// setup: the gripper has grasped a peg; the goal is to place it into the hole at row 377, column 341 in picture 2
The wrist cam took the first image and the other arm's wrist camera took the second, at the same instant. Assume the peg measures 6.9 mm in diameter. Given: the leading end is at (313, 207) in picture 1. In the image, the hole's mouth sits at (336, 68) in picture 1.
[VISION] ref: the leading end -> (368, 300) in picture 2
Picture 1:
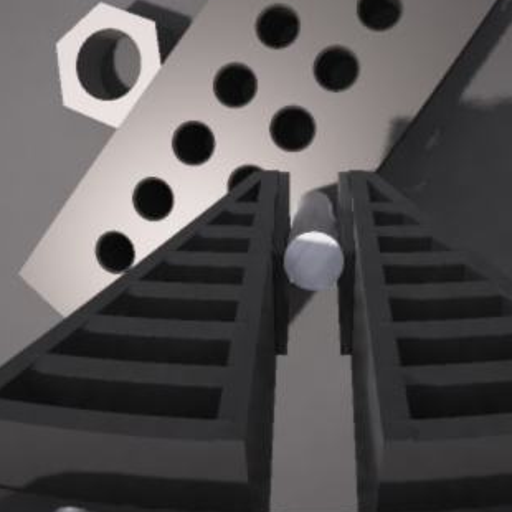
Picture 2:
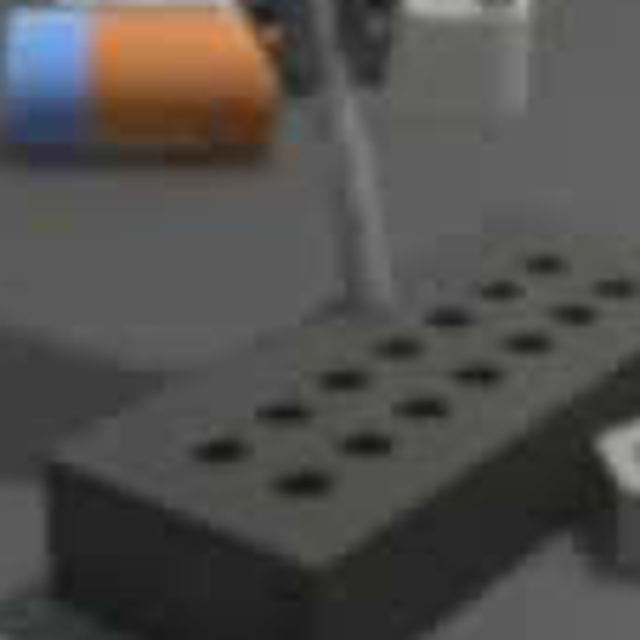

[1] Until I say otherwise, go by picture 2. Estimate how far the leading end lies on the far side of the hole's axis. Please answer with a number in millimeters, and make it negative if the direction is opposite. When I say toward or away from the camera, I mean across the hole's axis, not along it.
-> 27.6
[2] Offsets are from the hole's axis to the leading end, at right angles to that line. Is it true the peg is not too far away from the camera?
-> No
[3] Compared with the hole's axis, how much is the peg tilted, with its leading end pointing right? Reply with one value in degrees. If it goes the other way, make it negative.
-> 9
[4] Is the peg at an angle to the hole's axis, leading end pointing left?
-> no
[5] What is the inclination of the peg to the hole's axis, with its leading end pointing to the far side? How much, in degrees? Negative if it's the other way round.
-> -1
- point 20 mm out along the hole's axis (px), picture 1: (321, 57)
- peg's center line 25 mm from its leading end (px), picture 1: (313, 223)
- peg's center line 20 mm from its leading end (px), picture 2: (351, 184)
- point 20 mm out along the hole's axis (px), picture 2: (344, 253)
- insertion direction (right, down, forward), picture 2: [0.07, 0.85, 0.52]
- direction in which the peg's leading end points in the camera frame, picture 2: [0.22, 0.85, 0.47]
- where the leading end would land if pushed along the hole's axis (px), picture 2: (367, 304)
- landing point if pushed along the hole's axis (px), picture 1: (314, 207)
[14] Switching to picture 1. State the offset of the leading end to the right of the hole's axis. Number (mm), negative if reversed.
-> -4.4
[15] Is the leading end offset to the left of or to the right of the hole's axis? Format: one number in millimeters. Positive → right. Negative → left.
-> -4.4
